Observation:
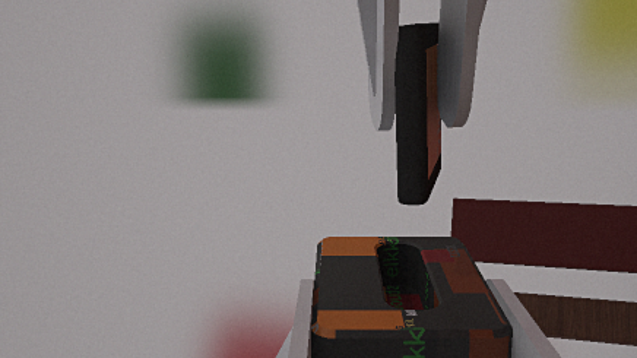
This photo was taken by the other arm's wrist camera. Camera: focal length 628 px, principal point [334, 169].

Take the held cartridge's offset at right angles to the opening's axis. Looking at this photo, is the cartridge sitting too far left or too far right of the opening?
It's sitting too far right.
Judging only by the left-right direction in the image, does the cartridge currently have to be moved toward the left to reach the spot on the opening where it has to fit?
Yes
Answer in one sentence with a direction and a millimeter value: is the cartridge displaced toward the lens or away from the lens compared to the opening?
It is displaced 10.9 mm away from the lens.
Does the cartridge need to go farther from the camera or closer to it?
Closer to the camera, by 10.9 mm.
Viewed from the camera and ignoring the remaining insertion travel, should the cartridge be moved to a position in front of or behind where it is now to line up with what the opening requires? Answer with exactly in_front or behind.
in_front
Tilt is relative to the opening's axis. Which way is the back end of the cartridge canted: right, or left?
It's canted left.
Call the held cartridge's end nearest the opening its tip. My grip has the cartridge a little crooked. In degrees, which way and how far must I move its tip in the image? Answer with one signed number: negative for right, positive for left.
2.7°
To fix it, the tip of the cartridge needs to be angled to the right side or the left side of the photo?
It needs to be angled to the left side.
